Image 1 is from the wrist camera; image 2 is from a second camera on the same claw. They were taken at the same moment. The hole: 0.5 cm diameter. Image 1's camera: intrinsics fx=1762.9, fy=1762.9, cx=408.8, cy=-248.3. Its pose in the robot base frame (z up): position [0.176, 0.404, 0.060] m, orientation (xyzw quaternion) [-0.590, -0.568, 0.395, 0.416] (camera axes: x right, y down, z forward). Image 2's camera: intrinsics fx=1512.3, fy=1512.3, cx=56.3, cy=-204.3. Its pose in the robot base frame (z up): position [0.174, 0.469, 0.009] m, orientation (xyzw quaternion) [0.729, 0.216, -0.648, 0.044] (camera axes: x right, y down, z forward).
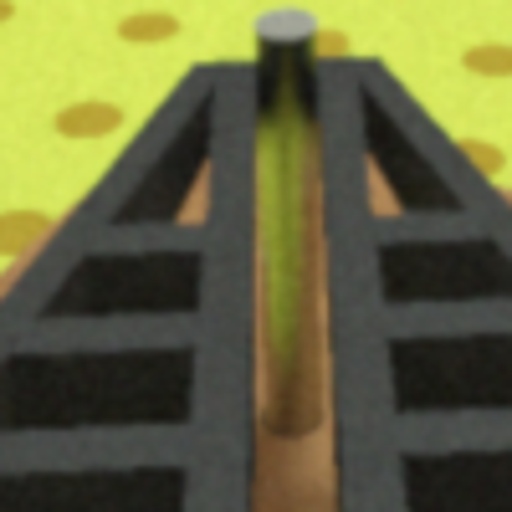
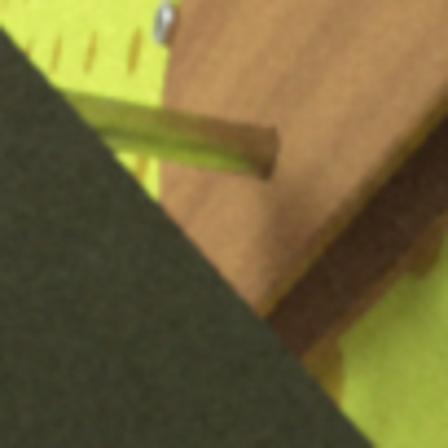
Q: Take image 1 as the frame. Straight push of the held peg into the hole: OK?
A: Yes. It's lined up and straight, so push it straight in.
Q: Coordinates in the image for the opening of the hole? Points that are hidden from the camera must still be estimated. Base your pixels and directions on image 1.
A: (292, 415)
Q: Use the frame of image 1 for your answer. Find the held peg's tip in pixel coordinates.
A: (293, 414)
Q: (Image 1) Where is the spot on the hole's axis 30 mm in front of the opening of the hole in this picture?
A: (285, 77)
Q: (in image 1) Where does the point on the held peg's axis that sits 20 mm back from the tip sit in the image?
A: (289, 194)
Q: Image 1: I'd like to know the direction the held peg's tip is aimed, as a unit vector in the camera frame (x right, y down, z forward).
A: [-0.01, 0.94, 0.34]
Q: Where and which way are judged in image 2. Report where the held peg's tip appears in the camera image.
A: (266, 153)
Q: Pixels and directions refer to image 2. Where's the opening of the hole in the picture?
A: (268, 154)
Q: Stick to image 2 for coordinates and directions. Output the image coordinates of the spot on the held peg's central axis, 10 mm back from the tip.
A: (157, 132)
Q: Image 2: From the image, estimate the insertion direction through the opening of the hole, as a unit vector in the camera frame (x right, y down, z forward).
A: [0.96, 0.22, 0.16]
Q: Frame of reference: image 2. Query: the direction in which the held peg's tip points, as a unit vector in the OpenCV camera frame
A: [0.96, 0.22, 0.15]
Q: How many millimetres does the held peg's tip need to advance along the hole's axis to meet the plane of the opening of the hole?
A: 0.2 mm
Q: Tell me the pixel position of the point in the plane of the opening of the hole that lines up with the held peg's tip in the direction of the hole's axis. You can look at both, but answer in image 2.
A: (268, 154)
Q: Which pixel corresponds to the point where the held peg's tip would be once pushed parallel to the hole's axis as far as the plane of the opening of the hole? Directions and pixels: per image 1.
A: (293, 416)
